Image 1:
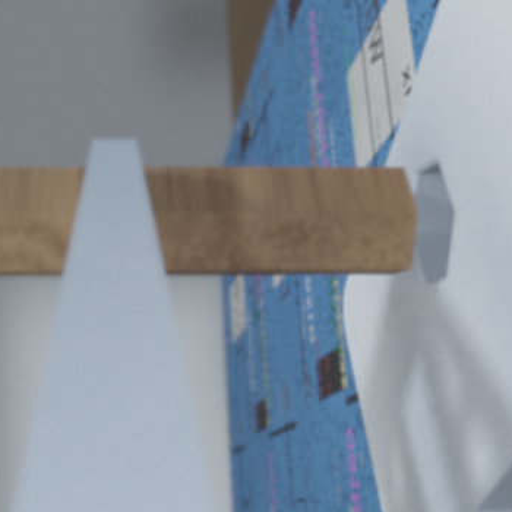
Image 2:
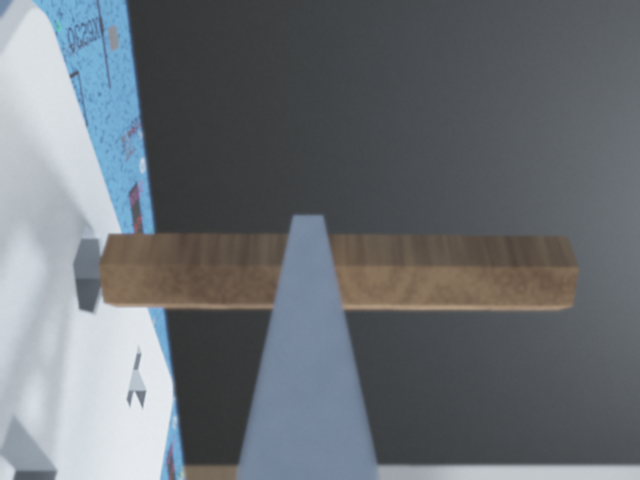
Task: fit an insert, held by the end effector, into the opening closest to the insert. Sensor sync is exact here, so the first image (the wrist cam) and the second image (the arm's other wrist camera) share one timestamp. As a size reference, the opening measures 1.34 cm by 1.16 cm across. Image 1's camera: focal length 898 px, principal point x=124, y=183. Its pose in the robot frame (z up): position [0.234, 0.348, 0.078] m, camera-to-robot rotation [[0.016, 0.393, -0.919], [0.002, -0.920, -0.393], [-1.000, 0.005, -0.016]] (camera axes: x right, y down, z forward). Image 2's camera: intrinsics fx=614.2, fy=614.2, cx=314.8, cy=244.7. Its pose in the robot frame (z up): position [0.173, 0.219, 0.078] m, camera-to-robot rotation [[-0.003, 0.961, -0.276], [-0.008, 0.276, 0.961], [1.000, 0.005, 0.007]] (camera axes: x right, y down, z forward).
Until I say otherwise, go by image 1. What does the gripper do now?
It's lined up and straight, so guide it straight in.
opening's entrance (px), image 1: x=429, y=223
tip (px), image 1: x=398, y=221
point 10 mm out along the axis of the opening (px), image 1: x=331, y=223
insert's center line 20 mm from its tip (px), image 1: x=203, y=222
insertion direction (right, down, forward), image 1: [1.00, 0.00, 0.02]
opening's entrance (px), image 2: x=90, y=272
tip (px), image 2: x=112, y=271
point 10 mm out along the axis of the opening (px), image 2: x=158, y=272
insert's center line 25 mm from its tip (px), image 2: x=280, y=272
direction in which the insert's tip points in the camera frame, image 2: [-1.00, -0.01, -0.01]
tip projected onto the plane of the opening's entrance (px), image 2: x=91, y=271
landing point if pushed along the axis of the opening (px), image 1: x=428, y=221
